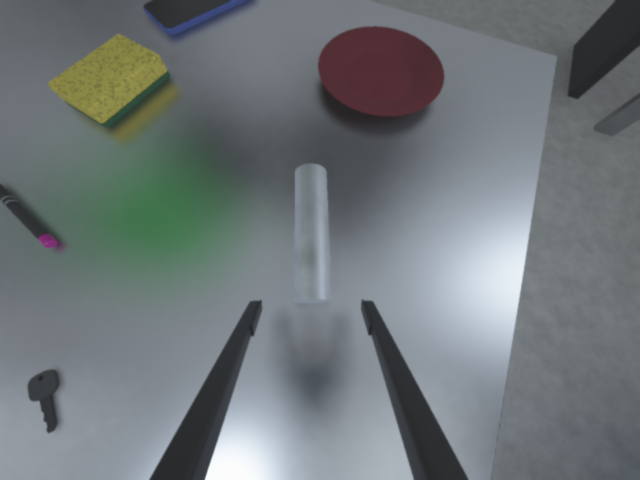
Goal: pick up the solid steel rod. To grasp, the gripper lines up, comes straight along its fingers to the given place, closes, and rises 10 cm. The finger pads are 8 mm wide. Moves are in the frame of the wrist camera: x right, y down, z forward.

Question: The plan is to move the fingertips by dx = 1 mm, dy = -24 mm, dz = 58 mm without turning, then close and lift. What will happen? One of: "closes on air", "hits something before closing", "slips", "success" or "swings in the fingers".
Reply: slips

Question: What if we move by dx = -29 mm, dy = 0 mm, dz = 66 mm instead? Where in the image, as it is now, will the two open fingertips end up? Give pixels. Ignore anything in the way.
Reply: (247, 285) and (318, 285)

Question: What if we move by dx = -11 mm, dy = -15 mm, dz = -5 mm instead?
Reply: (243, 282) and (345, 282)
